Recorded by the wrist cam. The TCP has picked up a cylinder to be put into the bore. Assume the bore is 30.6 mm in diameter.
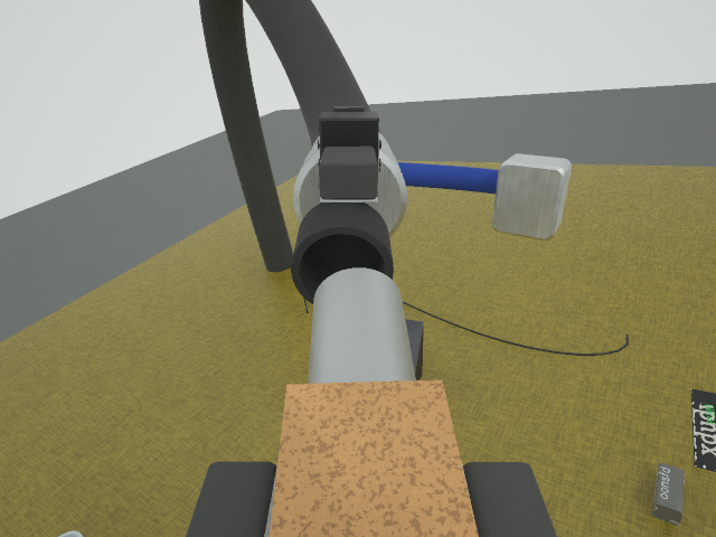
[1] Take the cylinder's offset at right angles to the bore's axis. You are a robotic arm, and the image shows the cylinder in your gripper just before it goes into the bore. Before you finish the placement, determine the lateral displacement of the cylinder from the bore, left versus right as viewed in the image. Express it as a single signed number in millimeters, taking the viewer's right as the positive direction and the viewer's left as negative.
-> +5 mm
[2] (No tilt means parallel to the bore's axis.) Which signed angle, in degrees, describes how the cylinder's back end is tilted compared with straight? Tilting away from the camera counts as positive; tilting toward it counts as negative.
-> +4°
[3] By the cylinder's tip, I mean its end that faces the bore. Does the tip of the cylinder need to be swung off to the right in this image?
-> Yes.
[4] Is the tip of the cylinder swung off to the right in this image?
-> No.
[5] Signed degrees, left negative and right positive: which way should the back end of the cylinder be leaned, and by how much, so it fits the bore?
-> -2°
